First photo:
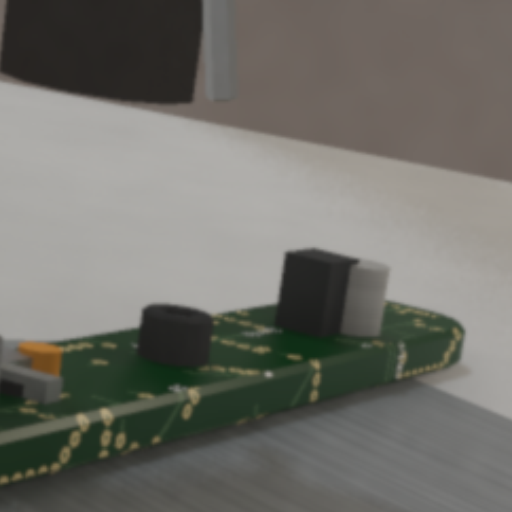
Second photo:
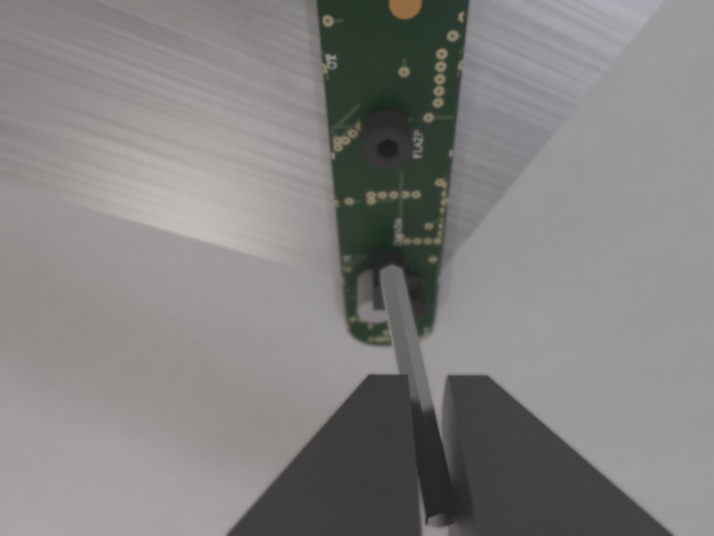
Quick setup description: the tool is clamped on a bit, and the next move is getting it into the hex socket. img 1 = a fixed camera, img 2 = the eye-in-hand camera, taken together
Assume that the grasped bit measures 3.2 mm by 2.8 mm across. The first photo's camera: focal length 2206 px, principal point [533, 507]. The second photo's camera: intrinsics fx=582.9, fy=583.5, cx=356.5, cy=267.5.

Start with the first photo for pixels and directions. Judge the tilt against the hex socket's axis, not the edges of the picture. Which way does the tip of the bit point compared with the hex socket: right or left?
Right

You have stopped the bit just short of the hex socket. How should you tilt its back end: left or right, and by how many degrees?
Right, 10°

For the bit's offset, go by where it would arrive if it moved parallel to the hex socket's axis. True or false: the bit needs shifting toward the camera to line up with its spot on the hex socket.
True

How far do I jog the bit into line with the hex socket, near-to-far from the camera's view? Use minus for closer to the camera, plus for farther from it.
-2 mm

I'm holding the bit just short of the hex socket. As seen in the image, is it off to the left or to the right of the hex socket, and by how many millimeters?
To the right, 1 mm

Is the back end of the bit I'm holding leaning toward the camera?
Yes.

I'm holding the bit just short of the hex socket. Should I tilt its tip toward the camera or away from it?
Toward the camera.

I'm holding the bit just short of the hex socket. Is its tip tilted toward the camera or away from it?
Away from the camera.
